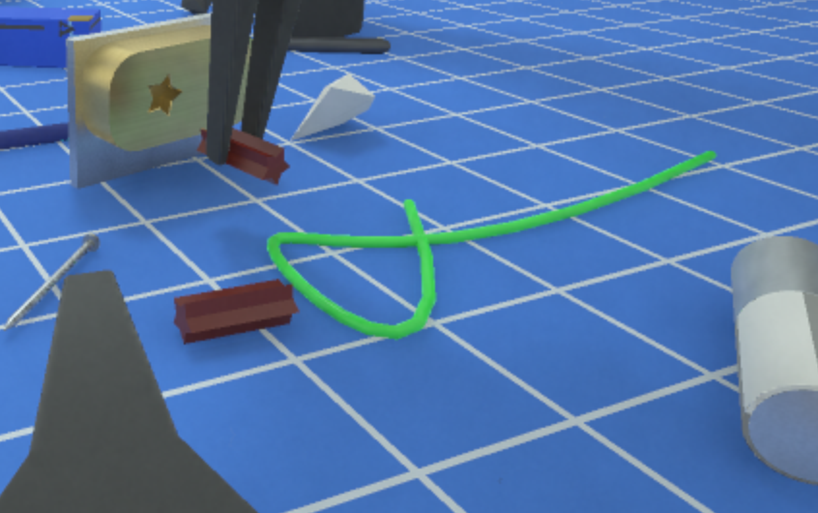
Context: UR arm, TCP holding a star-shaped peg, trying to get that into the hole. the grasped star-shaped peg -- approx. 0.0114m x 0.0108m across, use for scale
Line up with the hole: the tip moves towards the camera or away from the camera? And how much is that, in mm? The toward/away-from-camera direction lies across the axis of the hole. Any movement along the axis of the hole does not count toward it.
towards, 3.2 mm

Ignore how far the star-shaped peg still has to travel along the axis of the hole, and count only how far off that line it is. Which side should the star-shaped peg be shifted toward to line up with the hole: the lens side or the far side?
the lens side

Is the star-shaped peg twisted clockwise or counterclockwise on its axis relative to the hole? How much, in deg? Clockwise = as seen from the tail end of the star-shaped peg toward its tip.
clockwise, 10°

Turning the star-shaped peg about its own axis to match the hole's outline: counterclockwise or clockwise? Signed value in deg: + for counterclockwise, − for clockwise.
10

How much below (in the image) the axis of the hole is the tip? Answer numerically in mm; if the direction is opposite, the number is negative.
7.4

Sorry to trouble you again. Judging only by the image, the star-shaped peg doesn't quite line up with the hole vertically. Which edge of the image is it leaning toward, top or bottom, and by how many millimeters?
Bottom, 7.4 mm

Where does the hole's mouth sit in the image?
(163, 95)

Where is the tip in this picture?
(209, 139)

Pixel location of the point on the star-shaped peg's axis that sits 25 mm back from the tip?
(267, 163)

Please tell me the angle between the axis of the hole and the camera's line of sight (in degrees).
42°

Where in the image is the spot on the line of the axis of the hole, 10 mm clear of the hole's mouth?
(183, 103)

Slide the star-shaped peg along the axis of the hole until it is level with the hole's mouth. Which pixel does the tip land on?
(162, 119)

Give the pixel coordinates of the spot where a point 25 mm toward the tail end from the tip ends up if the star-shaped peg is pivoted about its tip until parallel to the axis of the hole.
(267, 163)

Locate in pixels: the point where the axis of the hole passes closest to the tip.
(212, 114)
